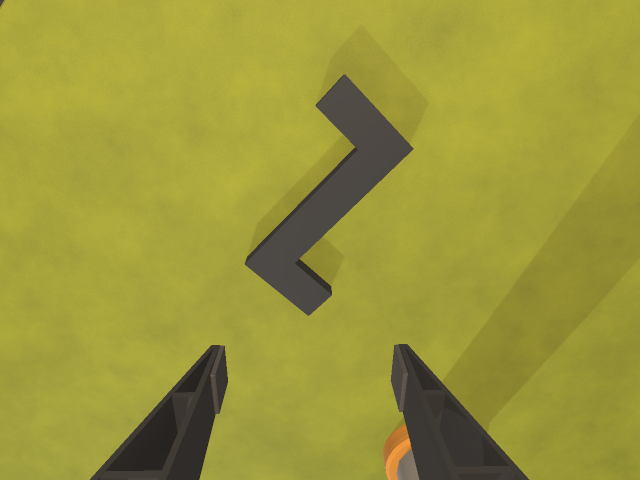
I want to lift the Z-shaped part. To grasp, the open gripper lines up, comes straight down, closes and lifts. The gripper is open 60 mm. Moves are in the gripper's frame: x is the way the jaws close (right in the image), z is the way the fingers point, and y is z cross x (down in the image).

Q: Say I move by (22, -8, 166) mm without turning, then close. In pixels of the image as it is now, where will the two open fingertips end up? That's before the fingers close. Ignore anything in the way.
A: (299, 206) and (379, 207)

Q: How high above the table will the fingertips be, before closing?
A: 10 mm

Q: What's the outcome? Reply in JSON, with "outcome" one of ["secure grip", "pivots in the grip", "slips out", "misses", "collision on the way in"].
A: {"outcome": "collision on the way in"}

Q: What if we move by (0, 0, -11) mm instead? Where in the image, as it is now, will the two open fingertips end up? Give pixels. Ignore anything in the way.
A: (220, 386) and (398, 384)

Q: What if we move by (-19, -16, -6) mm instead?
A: (161, 336) and (343, 335)

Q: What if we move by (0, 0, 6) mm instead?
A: (230, 352) and (388, 351)
